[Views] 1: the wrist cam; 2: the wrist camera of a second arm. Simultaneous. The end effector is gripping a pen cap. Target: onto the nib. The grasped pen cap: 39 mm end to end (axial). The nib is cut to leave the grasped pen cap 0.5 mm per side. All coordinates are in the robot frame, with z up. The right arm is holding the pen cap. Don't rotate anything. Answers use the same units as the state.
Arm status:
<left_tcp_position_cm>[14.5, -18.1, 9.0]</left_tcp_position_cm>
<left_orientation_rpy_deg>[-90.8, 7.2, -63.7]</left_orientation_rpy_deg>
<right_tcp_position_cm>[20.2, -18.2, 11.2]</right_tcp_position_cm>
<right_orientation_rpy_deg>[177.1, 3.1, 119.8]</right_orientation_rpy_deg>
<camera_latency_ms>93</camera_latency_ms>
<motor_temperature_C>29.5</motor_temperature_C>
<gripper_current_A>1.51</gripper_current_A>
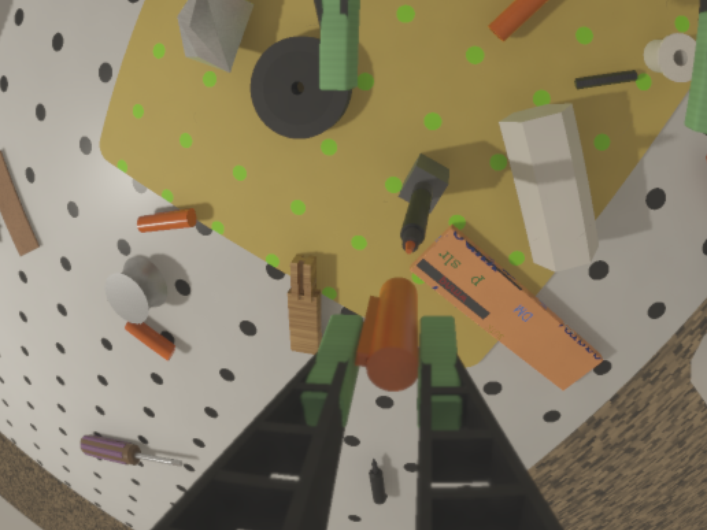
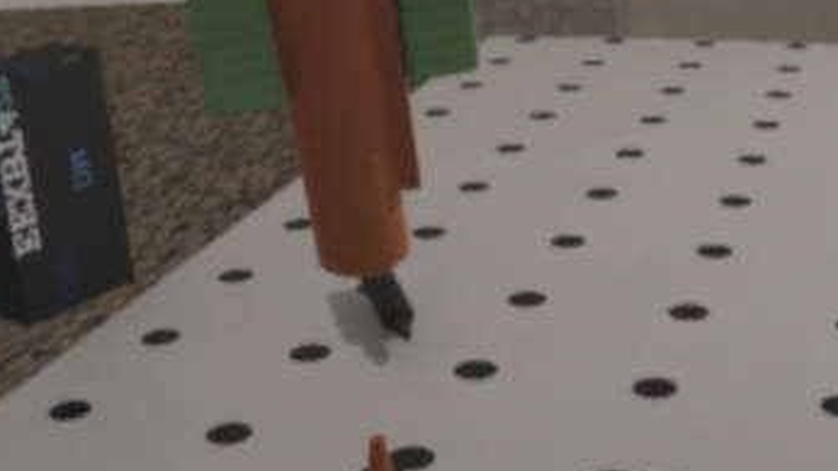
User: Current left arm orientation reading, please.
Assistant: [-90.8, 7.2, -63.7]
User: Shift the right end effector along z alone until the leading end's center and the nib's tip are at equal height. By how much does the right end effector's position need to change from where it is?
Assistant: [0.0, 0.0, -2.1]
